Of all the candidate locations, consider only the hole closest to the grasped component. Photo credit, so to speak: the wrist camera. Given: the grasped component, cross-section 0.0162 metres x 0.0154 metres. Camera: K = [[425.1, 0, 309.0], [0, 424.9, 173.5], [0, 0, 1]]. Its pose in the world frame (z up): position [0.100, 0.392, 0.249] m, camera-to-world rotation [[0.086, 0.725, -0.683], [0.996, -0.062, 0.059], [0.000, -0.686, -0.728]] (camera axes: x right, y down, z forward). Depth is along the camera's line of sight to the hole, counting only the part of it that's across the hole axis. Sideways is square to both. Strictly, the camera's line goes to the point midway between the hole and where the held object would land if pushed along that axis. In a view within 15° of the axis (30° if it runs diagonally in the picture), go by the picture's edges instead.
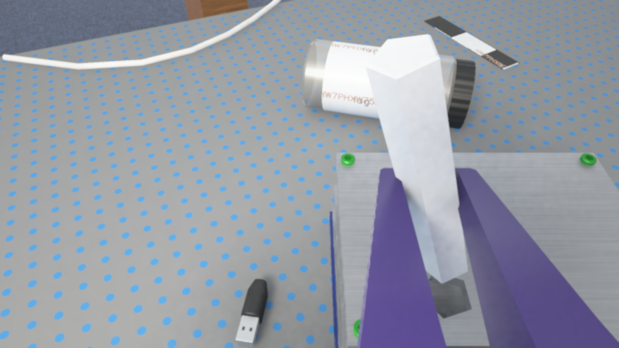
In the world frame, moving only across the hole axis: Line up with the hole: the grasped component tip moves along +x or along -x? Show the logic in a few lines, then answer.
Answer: Move right ≈ 4.9 mm, along [0.61, 0.80, 0.00]
Move farther from the camera ≈ -3.0 mm, along [-0.80, 0.61, 0.00]
x: 4.9 × 0.61 + -3.0 × -0.8 = 5.4 mm
Answer: +x

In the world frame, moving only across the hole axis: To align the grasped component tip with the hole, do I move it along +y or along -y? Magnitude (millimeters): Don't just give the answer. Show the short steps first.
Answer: Move right ≈ 4.9 mm, along [0.61, 0.80, 0.00]
Move farther from the camera ≈ -3.0 mm, along [-0.80, 0.61, 0.00]
y: 4.9 × 0.8 + -3.0 × 0.61 = 2.1 mm
Answer: +y, 2.1 mm

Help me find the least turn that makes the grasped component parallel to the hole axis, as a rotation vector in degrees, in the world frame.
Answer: [-18, 3, 0]

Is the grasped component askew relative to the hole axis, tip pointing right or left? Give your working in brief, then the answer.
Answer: Tip at (444, 263)
50 mm back along its center line: (425, 169)
If it were straight, that would be at (487, 165)
The difference has a component of 53.5 px left
At about 3.81 px/mm, that's 53.5 / 3.81 = 14.0 mm
Its upper end leans asin(14.0 / 50) = 16° that way, so its tip points right
Answer: Right

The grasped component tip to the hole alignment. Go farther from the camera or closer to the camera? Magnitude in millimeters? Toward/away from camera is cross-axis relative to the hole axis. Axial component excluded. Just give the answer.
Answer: Closer, 3.0 mm

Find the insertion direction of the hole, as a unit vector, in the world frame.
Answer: [0.00, 0.00, -1.00]
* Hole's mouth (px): (446, 294)
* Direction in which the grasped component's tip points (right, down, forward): [0.32, 0.66, 0.68]
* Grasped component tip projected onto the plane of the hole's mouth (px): (436, 282)
